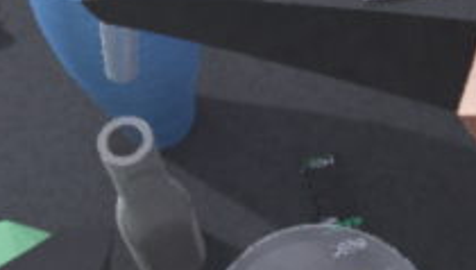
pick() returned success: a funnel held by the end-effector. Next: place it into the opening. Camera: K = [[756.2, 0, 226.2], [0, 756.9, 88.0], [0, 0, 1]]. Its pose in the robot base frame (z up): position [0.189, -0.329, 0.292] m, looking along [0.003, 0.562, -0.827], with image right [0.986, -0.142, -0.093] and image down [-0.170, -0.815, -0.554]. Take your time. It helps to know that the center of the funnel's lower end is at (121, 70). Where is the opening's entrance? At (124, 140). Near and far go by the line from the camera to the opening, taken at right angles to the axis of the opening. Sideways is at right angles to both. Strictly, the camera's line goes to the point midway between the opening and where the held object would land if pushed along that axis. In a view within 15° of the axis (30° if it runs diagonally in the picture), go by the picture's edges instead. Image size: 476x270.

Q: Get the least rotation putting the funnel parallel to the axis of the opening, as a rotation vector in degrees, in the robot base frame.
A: [2, -10, 0]
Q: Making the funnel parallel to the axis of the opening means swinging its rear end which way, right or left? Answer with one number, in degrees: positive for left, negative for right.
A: +10.1
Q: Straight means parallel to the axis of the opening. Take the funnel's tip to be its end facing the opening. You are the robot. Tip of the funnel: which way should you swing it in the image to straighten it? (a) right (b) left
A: a
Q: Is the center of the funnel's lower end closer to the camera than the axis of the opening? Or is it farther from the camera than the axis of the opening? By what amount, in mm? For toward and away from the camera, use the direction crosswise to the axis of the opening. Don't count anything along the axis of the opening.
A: 3.3 mm closer
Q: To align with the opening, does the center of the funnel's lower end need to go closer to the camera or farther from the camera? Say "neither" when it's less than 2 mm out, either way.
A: Farther
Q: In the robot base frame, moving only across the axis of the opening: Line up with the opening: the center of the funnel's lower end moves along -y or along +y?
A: +y
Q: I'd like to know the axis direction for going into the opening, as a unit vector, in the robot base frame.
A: [0.00, 0.00, -1.00]
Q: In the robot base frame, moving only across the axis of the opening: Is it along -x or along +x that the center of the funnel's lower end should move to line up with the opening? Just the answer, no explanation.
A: -x
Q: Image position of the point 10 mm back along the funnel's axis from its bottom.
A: (120, 46)
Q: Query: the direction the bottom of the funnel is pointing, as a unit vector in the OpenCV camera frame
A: [-0.07, 0.61, 0.79]
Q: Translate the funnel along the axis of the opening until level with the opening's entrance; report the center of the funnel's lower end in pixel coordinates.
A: (147, 141)
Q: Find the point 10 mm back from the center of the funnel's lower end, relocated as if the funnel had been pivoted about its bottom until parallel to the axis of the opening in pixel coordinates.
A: (113, 48)
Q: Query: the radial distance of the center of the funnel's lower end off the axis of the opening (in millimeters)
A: 7.1
